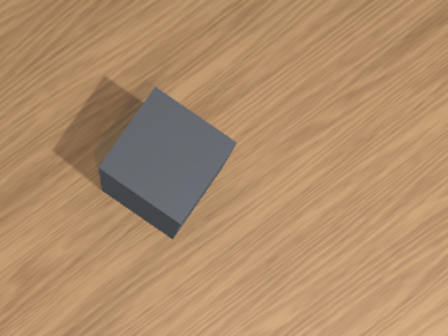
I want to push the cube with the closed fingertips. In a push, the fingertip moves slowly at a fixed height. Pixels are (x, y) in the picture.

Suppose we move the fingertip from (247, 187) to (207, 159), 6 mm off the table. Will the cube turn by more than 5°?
Yes
